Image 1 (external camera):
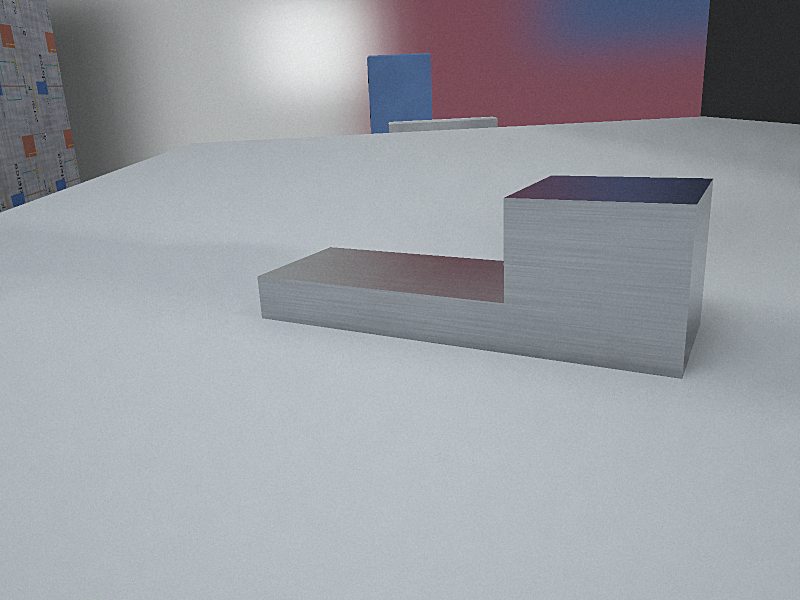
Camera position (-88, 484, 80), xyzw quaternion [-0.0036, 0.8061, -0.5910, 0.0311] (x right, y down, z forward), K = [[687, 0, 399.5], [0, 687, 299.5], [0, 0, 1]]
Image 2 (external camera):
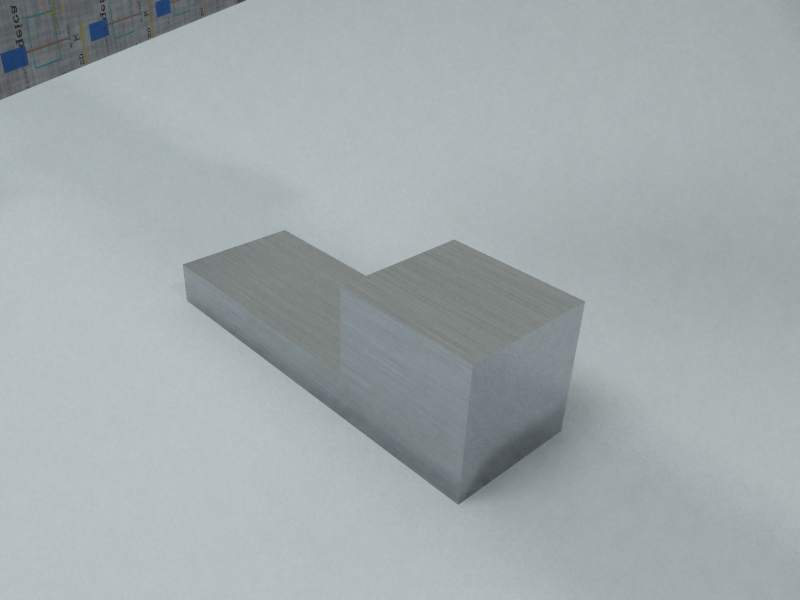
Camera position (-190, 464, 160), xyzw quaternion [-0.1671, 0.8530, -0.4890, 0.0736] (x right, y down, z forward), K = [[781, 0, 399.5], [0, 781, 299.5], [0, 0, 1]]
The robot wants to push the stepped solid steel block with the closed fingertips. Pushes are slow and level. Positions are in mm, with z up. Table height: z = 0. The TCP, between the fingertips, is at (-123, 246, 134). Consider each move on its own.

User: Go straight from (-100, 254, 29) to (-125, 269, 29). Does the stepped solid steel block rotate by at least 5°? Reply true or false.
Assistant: false

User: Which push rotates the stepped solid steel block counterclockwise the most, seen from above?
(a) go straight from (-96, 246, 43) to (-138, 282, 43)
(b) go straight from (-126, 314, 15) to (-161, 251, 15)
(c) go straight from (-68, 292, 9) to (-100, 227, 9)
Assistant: (b)

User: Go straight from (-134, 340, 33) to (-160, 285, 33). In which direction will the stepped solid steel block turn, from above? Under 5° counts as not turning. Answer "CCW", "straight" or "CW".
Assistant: CCW

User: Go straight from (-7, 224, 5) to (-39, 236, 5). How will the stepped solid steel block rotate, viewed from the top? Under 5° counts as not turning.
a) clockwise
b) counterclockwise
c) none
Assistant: c

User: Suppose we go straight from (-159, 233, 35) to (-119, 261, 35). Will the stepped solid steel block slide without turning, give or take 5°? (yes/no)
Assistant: yes

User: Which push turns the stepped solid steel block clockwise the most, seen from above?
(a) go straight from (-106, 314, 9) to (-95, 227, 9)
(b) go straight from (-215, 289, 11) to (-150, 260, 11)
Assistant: (a)
